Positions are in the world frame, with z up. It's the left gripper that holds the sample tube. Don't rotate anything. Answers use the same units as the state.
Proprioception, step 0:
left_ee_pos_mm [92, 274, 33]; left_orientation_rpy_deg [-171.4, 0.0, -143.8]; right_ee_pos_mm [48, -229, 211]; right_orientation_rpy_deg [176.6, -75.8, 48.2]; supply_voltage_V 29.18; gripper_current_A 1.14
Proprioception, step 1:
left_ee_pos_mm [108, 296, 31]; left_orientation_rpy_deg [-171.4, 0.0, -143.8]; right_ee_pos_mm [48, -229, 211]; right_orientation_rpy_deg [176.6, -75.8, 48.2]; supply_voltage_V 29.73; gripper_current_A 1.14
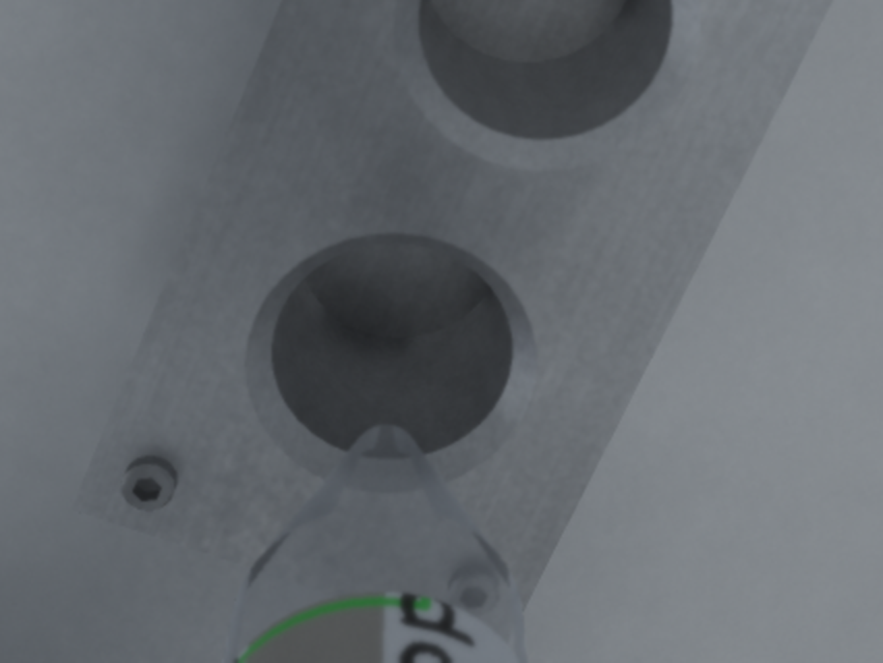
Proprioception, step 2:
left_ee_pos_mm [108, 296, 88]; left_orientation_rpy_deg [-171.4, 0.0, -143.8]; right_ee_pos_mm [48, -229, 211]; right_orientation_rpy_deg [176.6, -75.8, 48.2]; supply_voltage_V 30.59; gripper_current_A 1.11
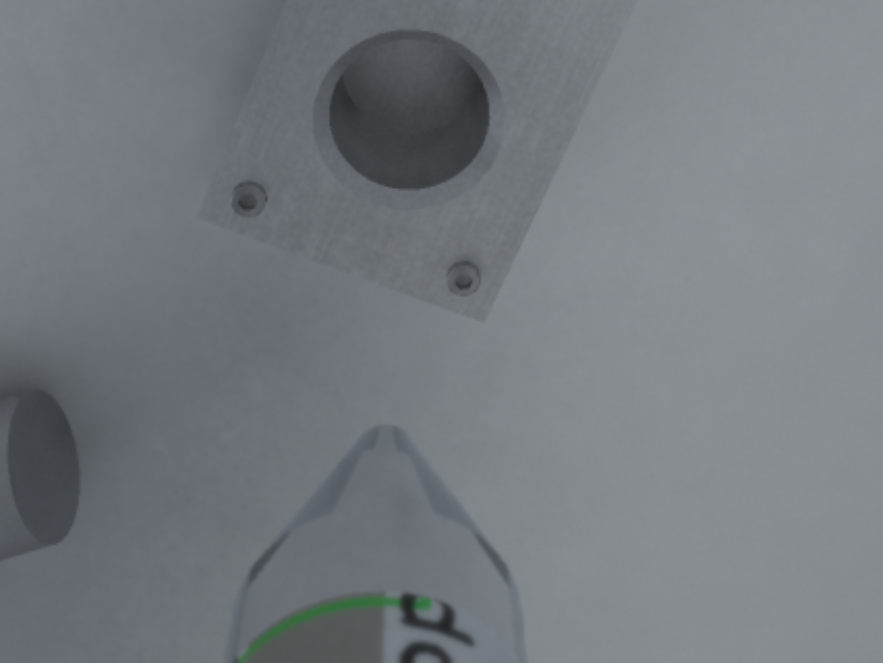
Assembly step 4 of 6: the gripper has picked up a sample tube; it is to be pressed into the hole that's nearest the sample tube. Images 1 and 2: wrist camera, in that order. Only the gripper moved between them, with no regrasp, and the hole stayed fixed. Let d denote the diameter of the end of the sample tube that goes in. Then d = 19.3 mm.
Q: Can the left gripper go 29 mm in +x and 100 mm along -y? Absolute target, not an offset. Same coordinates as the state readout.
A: [137, 196, 88]
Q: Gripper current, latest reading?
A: 1.11 A
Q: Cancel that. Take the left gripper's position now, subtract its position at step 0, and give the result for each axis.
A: [16, 22, 55]
